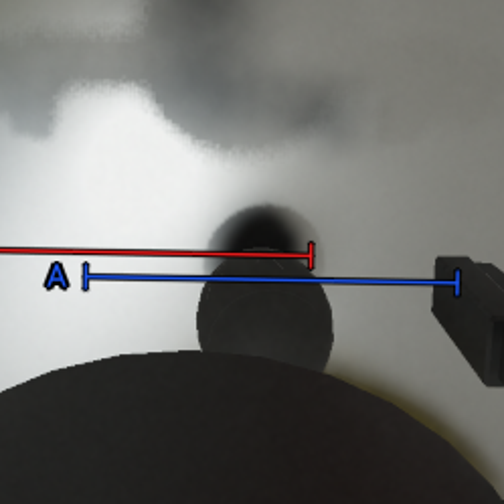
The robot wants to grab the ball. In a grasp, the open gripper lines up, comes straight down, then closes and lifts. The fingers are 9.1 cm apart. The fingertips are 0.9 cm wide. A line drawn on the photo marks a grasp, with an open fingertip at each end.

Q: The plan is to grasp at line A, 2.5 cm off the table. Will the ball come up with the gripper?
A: No.
